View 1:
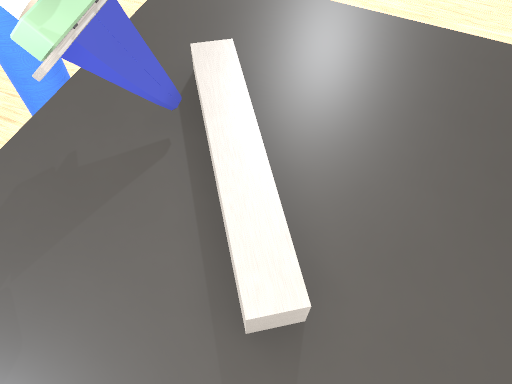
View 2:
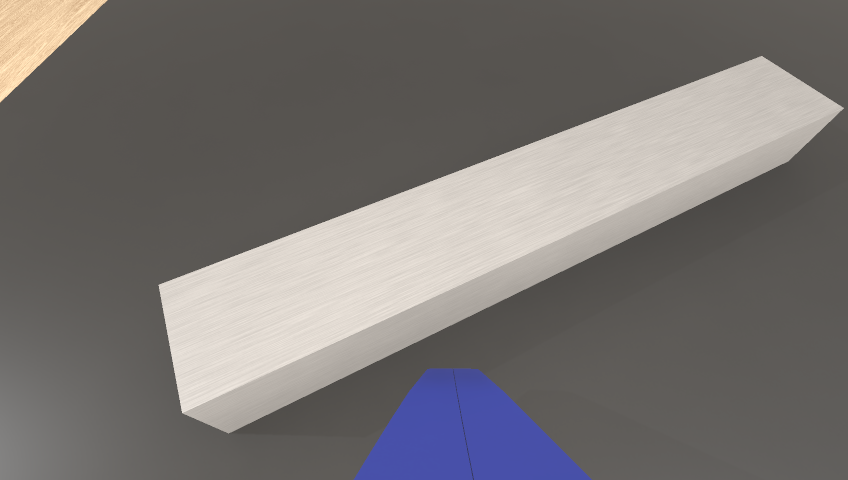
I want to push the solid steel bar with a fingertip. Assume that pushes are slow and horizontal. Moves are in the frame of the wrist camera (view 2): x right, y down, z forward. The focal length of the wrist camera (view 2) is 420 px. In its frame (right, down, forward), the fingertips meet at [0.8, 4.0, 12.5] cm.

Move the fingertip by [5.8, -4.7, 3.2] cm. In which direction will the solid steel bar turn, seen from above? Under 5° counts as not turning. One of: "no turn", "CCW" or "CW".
no turn
